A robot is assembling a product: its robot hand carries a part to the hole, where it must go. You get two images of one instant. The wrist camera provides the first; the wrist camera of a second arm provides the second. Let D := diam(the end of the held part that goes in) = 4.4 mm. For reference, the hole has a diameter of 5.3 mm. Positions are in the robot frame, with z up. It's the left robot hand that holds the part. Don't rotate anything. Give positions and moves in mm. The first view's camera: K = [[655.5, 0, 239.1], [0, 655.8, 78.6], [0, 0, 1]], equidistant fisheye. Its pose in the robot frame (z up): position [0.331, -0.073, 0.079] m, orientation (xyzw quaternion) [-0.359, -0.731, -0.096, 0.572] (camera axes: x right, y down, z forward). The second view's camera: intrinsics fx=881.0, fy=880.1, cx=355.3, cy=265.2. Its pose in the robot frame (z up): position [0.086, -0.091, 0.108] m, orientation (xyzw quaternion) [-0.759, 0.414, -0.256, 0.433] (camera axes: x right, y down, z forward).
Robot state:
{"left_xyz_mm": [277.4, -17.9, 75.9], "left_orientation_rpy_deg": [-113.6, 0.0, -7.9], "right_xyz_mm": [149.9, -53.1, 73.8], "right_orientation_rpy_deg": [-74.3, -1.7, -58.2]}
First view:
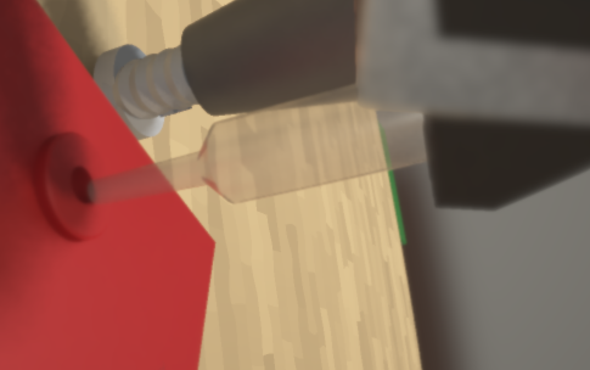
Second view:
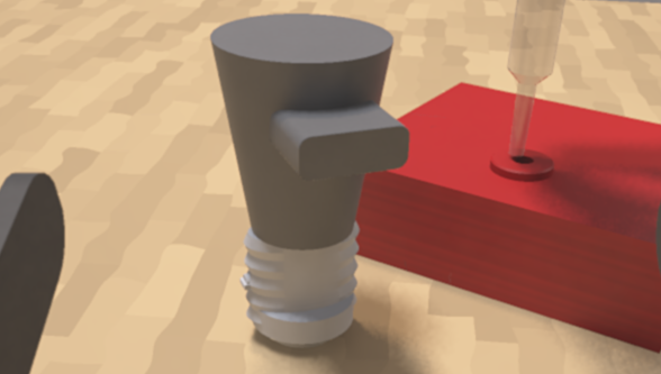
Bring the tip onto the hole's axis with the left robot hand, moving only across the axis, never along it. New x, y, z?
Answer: [277.3, -19.7, 75.9]
